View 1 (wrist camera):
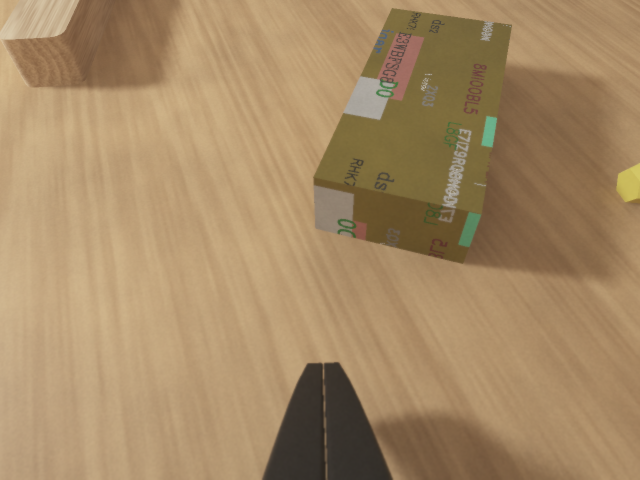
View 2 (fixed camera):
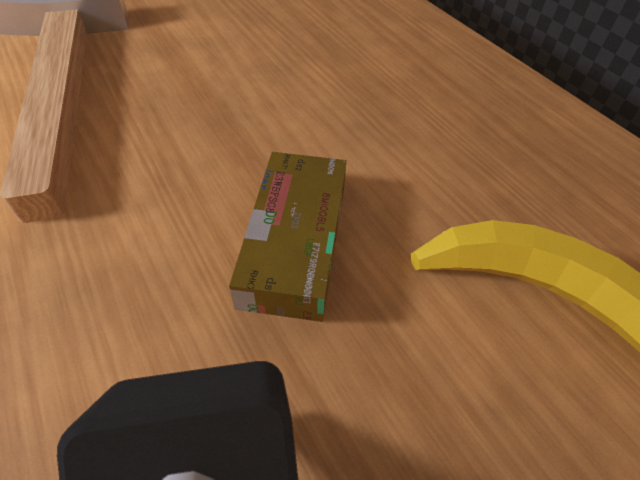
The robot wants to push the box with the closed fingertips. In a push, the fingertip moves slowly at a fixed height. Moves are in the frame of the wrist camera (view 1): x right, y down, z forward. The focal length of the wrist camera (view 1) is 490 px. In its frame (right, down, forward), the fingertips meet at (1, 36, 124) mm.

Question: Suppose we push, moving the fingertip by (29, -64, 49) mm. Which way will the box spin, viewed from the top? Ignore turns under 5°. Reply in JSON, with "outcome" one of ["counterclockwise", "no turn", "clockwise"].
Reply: {"outcome": "no turn"}

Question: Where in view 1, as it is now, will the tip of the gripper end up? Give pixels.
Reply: (404, 160)

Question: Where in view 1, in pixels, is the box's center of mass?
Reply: (422, 117)

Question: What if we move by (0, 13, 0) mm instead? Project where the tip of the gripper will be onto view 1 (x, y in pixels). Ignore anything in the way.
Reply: (323, 432)

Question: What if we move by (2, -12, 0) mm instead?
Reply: (331, 335)

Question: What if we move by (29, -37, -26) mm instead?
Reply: (467, 231)
